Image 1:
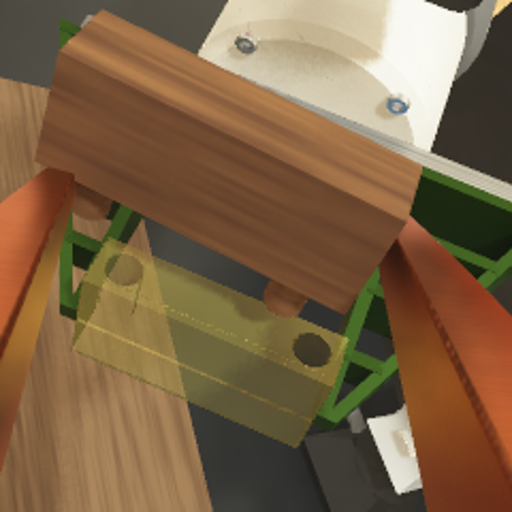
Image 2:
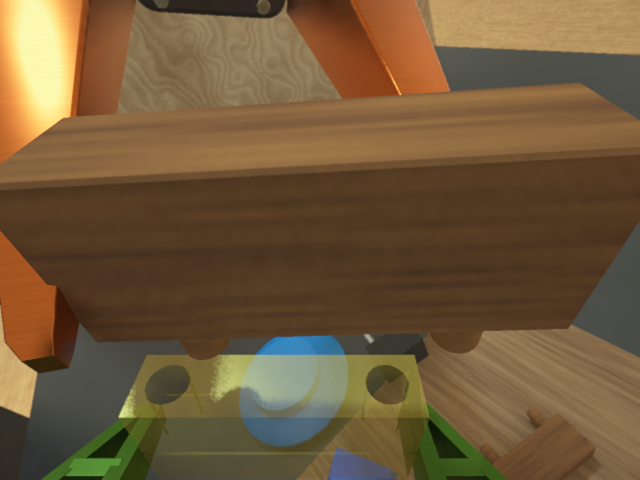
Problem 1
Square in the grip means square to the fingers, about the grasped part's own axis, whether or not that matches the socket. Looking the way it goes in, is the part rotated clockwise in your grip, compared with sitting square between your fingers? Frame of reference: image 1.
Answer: Yes
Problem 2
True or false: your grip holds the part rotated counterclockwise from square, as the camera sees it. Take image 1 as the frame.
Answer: False
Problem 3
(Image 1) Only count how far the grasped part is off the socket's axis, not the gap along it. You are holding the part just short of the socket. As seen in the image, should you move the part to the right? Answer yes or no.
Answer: Yes
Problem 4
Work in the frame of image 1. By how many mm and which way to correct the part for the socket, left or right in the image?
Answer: 8 mm right
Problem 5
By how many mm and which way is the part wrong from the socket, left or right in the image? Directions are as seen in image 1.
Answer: 8 mm left
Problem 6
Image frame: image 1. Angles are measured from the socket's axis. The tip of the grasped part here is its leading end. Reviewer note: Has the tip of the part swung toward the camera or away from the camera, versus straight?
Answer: The tip has swung 4° toward the camera.
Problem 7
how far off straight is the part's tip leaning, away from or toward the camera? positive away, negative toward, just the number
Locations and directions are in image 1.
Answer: -4°
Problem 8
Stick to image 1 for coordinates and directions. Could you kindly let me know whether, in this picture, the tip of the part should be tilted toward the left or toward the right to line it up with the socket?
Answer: The tip should be tilted toward the right.
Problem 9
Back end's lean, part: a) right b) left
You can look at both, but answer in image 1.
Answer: a
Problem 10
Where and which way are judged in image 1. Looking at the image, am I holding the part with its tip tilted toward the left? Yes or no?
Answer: Yes
